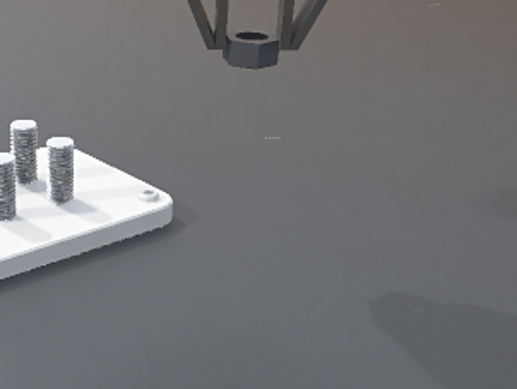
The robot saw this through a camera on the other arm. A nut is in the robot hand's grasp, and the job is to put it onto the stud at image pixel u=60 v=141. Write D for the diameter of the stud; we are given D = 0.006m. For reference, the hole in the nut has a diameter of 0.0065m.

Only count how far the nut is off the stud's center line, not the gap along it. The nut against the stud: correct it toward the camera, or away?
away

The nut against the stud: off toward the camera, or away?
toward the camera

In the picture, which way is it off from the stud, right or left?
right

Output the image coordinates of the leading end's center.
(249, 61)

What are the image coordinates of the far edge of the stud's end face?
(61, 136)

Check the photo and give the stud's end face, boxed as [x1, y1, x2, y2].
[46, 136, 73, 146]

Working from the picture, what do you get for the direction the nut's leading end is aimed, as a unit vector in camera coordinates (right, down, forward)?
[-0.01, 0.90, 0.43]

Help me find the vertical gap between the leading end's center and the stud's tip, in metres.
0.020

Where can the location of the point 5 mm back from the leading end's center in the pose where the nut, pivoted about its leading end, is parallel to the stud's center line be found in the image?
(251, 36)
